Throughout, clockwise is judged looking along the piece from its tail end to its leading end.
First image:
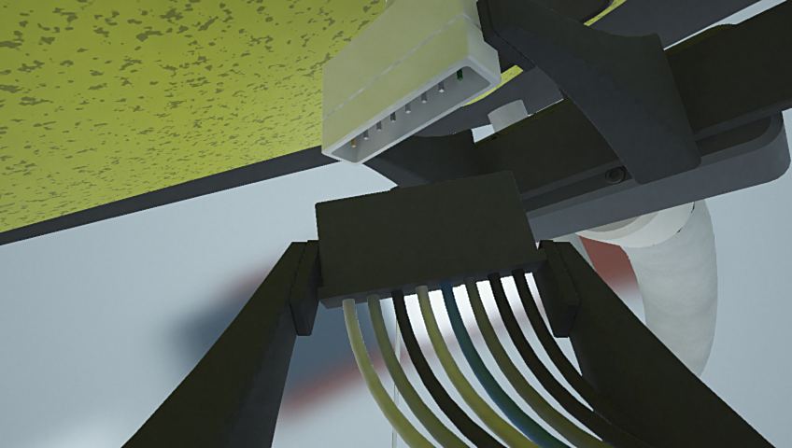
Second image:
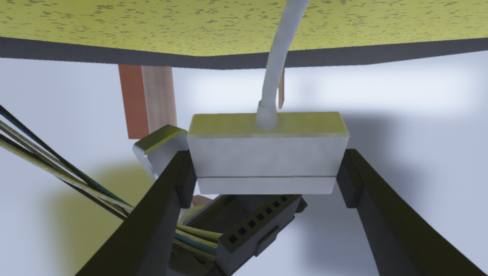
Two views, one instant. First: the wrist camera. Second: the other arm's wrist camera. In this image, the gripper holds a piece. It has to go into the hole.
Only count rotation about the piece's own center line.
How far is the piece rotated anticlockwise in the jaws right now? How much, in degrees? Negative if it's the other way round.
1

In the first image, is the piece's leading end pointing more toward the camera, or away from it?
away
